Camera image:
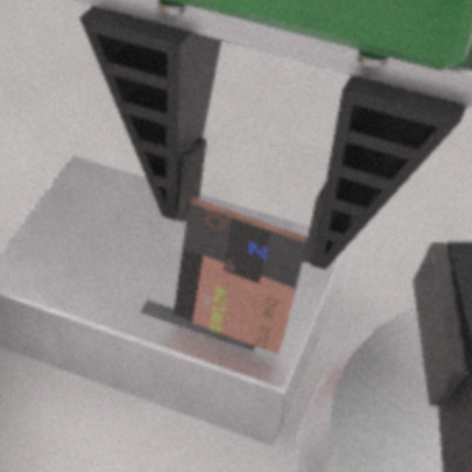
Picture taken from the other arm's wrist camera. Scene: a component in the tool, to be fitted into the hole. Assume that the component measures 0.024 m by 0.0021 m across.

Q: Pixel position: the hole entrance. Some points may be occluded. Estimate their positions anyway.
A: (199, 324)
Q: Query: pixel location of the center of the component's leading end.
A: (226, 331)
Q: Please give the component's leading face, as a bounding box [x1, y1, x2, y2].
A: [172, 309, 281, 355]
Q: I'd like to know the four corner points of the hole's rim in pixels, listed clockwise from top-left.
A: (147, 299), (260, 337), (253, 351), (139, 312)
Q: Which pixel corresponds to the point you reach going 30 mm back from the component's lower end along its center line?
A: (246, 227)
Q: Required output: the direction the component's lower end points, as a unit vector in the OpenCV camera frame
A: [-0.05, 0.71, 0.70]
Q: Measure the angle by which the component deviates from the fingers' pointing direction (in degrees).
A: 3.9 degrees
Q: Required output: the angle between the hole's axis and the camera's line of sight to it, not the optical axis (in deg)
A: 41.1 degrees
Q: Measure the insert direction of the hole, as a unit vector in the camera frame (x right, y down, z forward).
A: [0.00, 0.69, 0.73]
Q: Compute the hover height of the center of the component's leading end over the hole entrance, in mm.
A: 2.5 mm
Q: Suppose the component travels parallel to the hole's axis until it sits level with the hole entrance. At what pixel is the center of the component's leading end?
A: (225, 339)
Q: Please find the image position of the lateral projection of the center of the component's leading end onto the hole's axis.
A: (200, 317)
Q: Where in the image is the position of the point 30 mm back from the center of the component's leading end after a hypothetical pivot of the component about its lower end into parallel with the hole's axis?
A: (239, 230)
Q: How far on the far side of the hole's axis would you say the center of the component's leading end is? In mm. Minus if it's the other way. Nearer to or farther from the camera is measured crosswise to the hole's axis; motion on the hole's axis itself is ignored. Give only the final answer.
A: -3.3
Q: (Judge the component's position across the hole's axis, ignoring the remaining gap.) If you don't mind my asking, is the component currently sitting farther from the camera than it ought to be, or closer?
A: closer
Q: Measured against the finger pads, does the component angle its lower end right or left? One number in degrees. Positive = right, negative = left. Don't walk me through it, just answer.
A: -1.9
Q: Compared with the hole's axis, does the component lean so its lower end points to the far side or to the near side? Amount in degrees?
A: Near side, 2.3 degrees
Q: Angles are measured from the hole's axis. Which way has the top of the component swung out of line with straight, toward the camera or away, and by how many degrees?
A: Away from the camera, 2.3°
